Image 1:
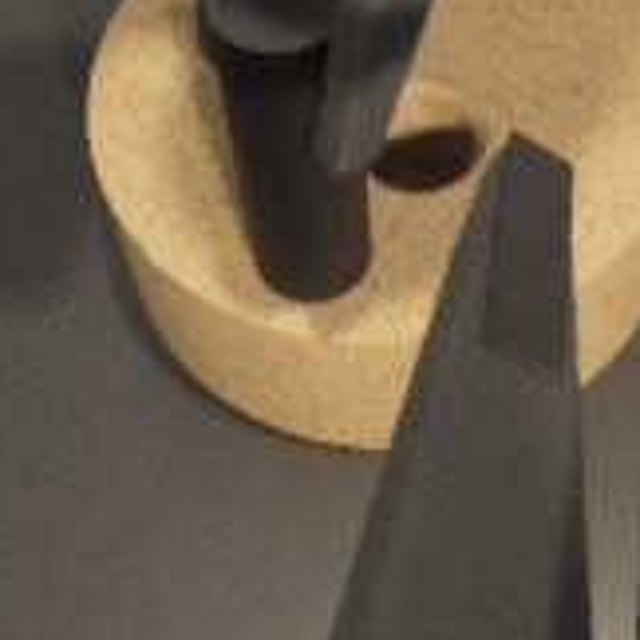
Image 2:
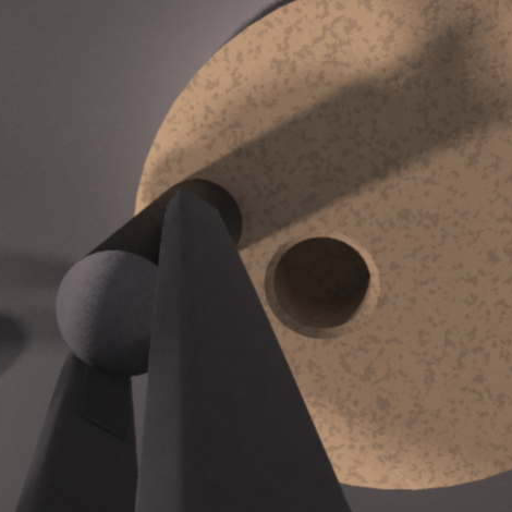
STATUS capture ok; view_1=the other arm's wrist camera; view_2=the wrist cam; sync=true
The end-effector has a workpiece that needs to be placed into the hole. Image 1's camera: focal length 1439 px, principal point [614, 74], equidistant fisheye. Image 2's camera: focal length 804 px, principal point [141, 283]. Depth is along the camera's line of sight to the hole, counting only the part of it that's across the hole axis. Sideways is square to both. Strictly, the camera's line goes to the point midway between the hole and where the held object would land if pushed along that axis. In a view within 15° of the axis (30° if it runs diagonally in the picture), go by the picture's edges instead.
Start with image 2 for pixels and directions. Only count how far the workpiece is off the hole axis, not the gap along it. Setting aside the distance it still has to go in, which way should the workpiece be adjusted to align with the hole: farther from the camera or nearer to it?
Farther
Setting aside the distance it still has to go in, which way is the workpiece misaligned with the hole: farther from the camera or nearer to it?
Nearer
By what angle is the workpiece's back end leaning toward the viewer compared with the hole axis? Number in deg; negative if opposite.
-1
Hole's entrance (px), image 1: [418, 136]
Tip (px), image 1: [312, 251]
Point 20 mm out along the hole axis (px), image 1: [415, 68]
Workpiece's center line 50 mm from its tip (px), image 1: [288, 71]
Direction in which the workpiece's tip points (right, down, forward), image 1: [-0.09, 0.64, 0.76]
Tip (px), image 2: [197, 223]
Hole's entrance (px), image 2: [321, 285]
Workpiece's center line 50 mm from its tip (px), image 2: [144, 284]
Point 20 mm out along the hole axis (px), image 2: [316, 311]
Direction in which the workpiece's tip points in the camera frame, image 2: [0.26, -0.29, 0.92]
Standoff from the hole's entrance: 2 mm
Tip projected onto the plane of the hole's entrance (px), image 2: [198, 222]
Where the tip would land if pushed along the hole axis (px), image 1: [313, 256]
